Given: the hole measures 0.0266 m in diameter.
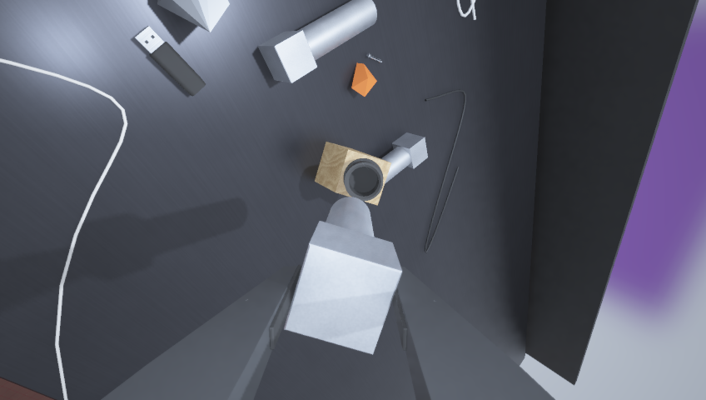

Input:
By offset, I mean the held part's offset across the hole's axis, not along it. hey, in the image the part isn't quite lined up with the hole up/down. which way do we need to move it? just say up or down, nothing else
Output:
up
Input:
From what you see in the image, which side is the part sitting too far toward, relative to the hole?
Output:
The left
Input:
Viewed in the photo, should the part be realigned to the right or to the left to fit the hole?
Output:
Right
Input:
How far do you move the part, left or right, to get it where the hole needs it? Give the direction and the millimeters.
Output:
11 mm right
